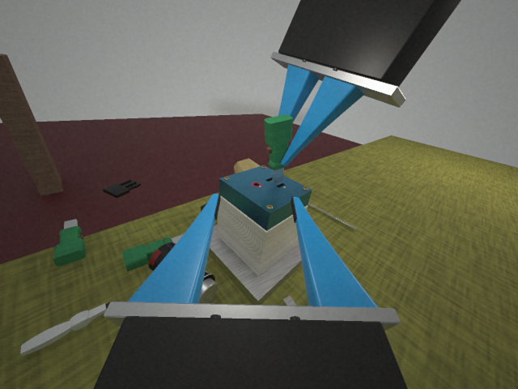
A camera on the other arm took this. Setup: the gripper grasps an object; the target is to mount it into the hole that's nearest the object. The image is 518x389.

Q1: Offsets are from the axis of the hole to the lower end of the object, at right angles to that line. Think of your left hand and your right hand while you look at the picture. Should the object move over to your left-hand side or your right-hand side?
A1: It should move over to the right-hand side.
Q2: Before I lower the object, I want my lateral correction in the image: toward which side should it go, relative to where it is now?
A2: The right.
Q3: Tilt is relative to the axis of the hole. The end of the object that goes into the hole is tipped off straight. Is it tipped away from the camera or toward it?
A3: away
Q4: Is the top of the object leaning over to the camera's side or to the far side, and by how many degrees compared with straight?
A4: To the camera's side, 12 degrees.
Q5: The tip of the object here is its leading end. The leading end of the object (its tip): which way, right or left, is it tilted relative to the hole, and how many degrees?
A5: Right, 8°
